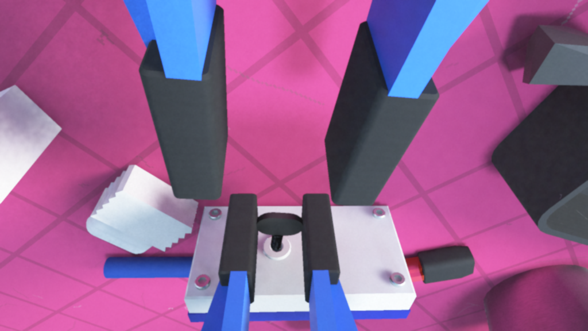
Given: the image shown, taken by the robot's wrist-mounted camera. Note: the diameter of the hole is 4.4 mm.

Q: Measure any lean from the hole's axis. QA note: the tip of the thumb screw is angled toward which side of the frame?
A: Left
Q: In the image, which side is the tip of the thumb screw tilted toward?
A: Left
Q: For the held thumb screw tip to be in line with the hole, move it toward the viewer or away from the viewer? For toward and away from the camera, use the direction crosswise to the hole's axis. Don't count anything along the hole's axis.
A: Away
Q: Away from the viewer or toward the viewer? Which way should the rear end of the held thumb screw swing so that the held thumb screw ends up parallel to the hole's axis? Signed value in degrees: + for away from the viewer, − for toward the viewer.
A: 7
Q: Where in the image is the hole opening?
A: (276, 246)
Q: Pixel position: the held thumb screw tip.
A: (275, 245)
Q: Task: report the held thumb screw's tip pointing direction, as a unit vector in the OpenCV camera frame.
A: [-0.13, 0.65, 0.75]
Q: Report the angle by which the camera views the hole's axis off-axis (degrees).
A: 35
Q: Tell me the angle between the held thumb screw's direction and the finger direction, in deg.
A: 83
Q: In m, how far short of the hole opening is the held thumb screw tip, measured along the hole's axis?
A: 0.0056 m
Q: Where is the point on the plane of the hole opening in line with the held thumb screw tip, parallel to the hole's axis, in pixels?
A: (275, 254)
